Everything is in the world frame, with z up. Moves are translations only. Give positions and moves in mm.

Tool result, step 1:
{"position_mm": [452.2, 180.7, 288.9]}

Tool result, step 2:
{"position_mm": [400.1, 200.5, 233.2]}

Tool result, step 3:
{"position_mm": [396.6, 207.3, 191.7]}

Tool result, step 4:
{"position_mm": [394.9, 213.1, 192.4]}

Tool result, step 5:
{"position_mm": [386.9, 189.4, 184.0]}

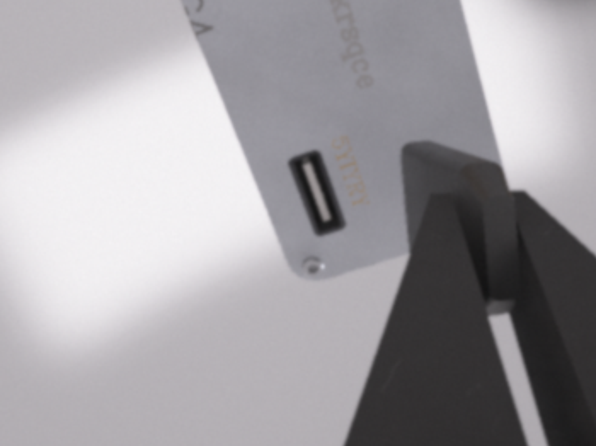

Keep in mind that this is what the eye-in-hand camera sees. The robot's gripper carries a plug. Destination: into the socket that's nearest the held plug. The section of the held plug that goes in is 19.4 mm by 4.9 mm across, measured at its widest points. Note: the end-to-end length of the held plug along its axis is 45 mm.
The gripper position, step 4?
[394.9, 213.1, 192.4]
